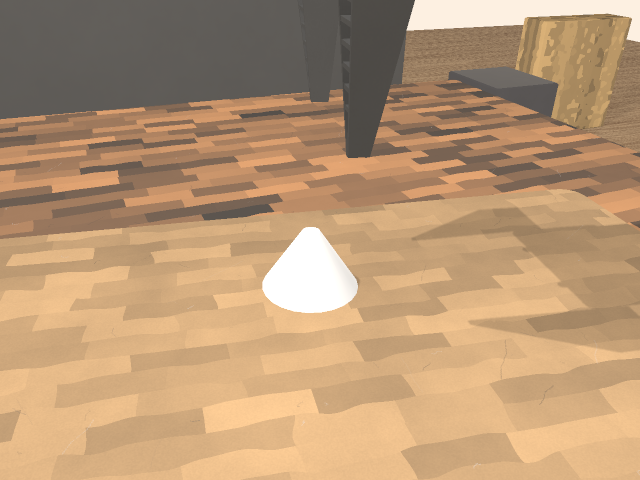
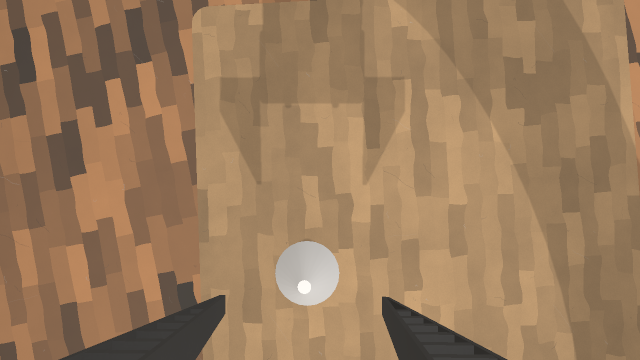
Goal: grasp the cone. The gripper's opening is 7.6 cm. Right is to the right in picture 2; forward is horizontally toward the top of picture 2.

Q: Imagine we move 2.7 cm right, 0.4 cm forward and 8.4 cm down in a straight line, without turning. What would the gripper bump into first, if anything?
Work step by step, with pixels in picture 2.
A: Path of the gripper's tip: [303, 305] to [346, 256]
Height above the table: 8.7 cm to 0.3 cm
After 7.6 cm, a finger hits the cone at [290, 266].
Answer: The cone
